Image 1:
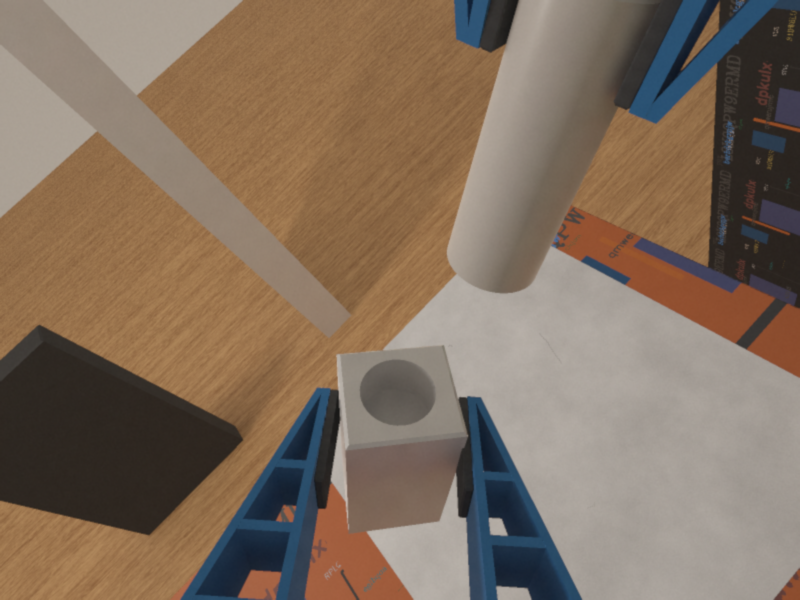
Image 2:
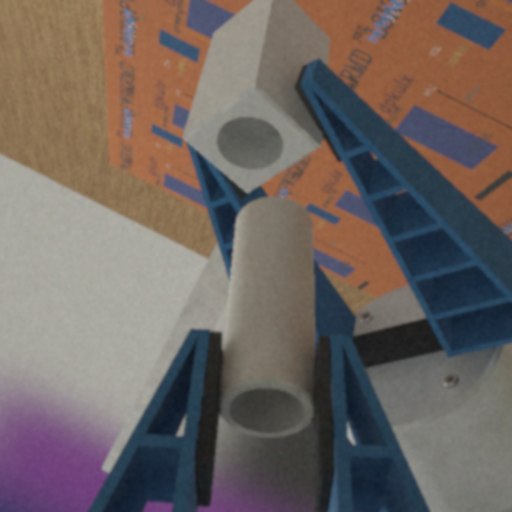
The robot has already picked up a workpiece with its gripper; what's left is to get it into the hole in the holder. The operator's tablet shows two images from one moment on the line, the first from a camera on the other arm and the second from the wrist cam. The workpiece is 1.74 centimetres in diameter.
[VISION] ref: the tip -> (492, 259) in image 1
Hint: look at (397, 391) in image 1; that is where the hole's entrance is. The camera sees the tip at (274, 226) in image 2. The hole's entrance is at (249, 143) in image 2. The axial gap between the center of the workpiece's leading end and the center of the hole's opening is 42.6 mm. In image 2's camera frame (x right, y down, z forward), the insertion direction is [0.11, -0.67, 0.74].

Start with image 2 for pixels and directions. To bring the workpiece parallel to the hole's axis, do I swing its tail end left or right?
Left
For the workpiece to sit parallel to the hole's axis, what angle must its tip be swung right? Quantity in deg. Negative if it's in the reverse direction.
4
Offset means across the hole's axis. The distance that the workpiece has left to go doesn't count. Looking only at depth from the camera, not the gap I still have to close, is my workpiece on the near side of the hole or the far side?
It's on the near side.
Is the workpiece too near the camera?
Yes
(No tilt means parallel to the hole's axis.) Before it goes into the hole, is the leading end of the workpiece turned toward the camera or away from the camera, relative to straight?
away
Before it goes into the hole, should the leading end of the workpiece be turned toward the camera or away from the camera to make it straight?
toward
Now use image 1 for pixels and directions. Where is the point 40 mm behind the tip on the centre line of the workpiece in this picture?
(574, 43)
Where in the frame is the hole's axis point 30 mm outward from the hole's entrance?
(406, 311)
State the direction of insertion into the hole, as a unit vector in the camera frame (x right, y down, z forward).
[-0.05, 0.67, 0.74]
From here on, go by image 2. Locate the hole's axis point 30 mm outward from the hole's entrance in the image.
(235, 219)
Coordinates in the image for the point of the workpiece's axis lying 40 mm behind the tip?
(268, 371)
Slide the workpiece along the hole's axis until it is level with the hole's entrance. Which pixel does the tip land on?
(290, 113)
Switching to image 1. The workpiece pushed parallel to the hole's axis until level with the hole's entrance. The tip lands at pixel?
(459, 382)
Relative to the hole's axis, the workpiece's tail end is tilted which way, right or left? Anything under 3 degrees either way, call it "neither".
Right
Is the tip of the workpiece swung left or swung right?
It's swung left.
